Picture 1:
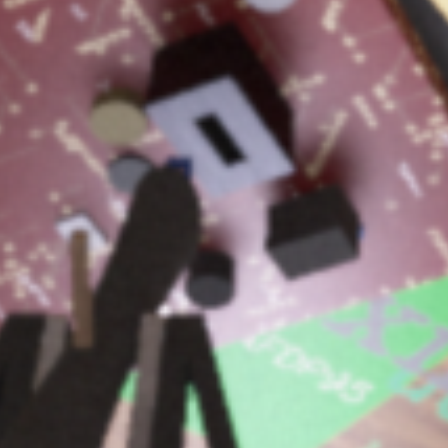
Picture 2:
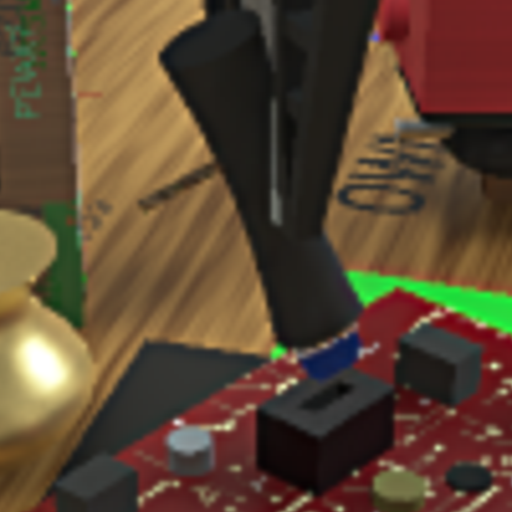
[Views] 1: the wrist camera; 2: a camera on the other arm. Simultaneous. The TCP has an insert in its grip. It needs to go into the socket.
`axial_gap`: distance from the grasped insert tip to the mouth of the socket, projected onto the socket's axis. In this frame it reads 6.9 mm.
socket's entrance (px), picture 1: [220, 140]
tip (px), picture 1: [185, 179]
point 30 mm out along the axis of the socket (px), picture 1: [204, 351]
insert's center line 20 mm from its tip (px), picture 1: [143, 266]
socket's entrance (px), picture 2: [326, 396]
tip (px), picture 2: [336, 368]
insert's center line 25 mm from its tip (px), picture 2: [287, 240]
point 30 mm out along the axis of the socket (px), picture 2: [332, 206]
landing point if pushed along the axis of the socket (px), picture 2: [334, 410]
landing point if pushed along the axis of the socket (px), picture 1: [189, 136]

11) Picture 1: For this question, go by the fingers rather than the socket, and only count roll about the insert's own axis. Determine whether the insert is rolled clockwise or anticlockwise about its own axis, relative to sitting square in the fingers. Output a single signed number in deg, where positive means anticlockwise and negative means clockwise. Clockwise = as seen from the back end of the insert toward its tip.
-1

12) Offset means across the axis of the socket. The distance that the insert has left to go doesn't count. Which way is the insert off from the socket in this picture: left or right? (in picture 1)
left

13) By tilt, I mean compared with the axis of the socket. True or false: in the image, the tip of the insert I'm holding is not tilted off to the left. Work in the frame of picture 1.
True

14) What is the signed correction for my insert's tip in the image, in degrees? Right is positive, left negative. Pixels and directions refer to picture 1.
-9°

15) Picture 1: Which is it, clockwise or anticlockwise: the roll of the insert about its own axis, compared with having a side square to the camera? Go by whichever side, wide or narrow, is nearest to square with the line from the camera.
anticlockwise

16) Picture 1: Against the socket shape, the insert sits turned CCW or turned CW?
CW

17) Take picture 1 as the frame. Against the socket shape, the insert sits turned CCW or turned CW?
CW

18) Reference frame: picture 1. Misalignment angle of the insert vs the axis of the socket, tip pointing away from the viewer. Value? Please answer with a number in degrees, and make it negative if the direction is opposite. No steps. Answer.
20

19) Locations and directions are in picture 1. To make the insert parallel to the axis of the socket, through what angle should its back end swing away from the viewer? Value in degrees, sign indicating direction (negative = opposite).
20
